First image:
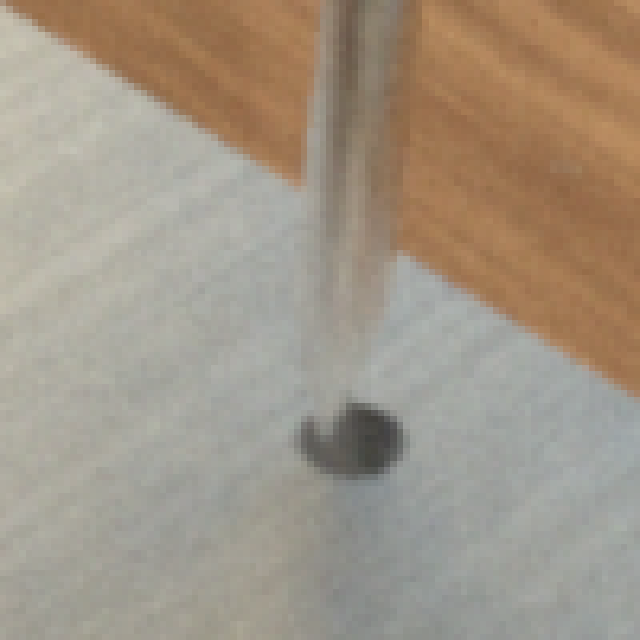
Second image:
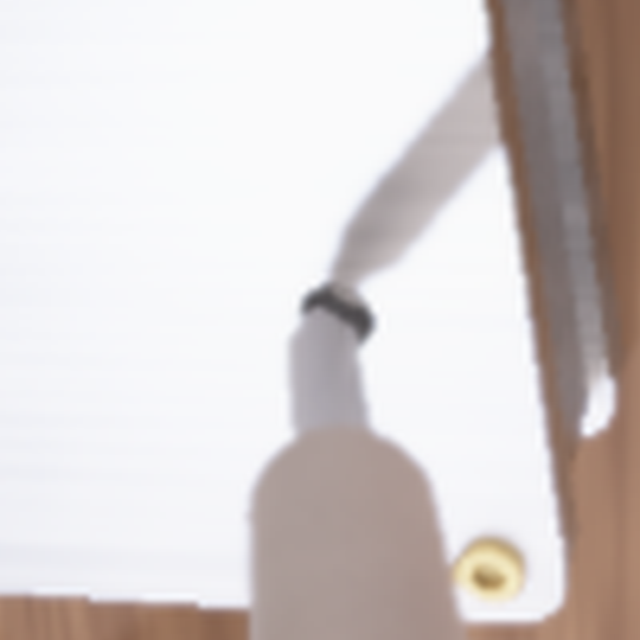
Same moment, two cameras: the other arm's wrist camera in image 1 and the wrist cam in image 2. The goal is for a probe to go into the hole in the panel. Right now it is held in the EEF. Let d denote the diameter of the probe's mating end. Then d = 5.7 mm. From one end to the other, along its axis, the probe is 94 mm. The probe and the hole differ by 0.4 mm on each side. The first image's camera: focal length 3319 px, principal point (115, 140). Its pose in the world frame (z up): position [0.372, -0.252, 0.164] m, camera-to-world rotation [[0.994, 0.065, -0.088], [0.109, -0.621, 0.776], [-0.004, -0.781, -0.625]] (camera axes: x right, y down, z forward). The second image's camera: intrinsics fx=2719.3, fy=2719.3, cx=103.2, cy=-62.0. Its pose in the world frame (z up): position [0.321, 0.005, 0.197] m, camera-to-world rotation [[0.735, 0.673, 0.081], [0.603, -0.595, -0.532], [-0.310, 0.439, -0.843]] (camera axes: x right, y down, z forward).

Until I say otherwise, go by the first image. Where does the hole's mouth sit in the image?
(351, 439)

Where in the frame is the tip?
(326, 438)

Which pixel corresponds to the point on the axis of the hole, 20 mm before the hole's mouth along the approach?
(366, 173)

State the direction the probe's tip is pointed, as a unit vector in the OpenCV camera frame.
[-0.08, 0.95, 0.30]

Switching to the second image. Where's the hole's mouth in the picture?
(336, 317)

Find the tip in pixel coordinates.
(317, 311)

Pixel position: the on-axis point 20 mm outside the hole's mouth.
(268, 477)

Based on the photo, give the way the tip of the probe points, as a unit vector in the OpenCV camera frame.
[0.03, -0.22, 0.98]

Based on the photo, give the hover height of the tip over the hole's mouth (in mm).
0.4 mm

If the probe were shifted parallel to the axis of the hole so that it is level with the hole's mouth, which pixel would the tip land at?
(318, 308)

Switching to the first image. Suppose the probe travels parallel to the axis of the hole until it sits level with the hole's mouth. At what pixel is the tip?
(325, 443)

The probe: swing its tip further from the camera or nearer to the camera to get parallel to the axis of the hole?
further

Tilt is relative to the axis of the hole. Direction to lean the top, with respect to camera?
Toward the camera.

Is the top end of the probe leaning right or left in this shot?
Right.

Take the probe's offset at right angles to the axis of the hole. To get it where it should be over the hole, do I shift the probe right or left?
right

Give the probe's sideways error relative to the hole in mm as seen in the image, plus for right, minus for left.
-1.5 mm

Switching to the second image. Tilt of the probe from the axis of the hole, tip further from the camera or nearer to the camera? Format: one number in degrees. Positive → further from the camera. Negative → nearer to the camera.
19
